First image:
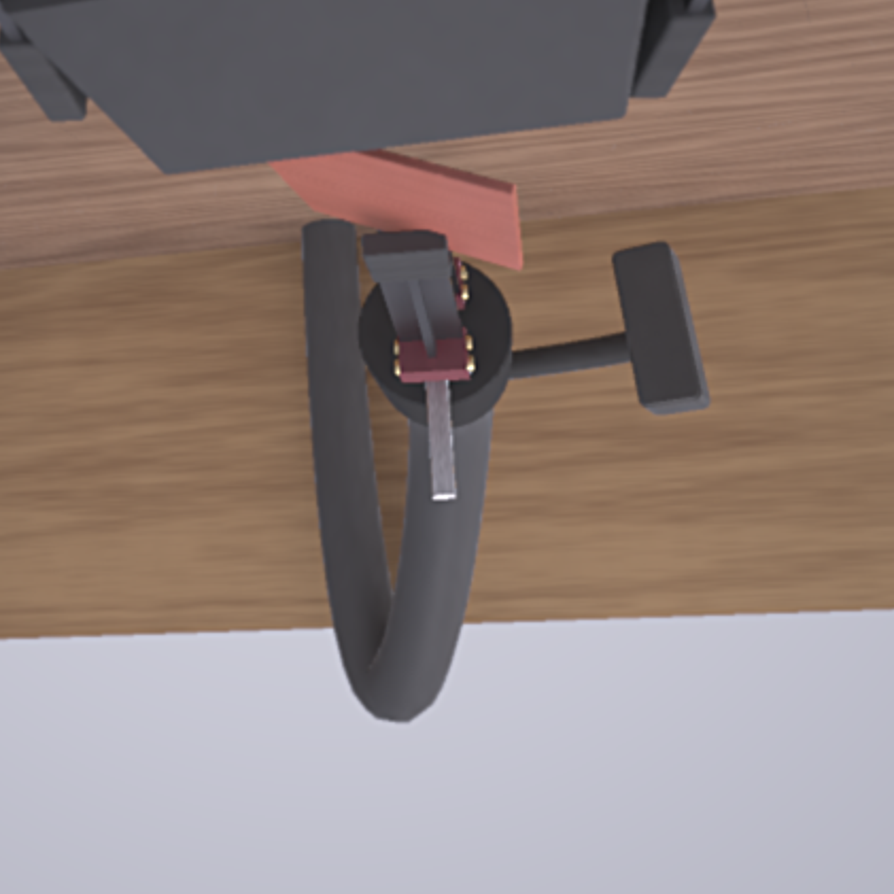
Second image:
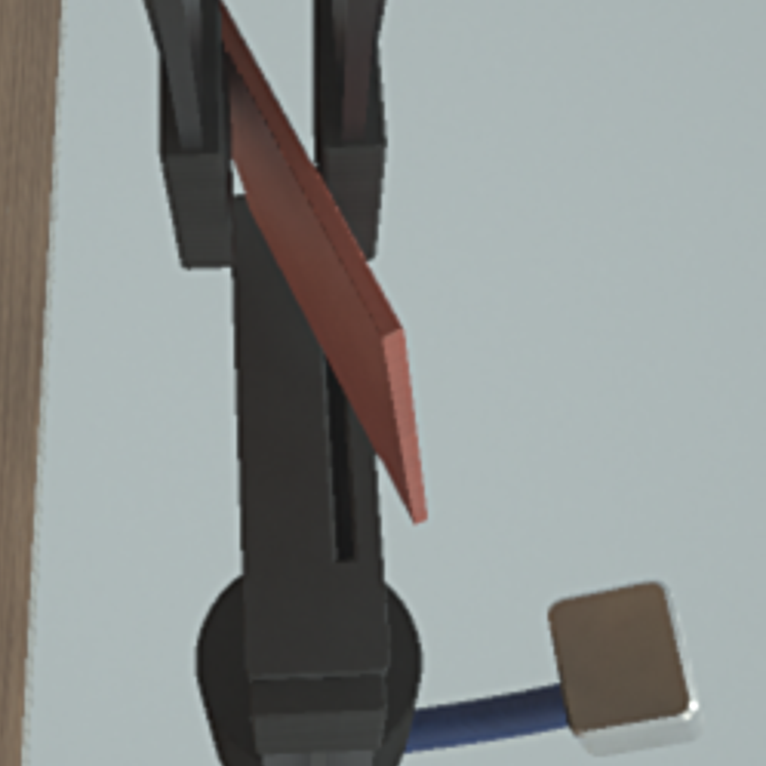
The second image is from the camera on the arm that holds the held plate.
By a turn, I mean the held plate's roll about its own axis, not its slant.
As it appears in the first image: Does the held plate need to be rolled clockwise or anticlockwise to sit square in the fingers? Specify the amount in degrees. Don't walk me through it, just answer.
22° anticlockwise
